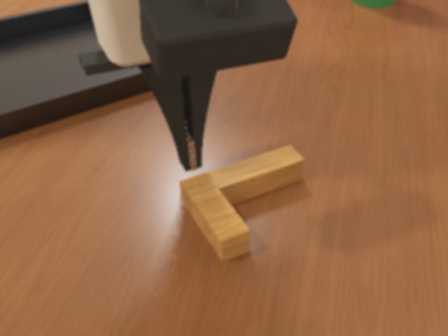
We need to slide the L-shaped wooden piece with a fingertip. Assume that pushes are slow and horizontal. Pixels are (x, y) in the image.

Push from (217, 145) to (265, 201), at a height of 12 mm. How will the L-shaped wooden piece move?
It slides, and turns clockwise by about 30° (seen from above).
